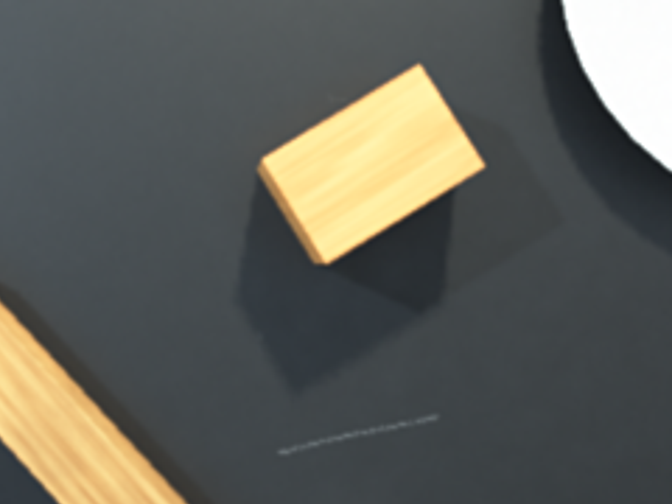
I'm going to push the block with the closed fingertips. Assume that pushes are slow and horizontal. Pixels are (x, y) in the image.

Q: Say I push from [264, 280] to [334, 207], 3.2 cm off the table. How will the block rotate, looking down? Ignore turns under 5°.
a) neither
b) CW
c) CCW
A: a
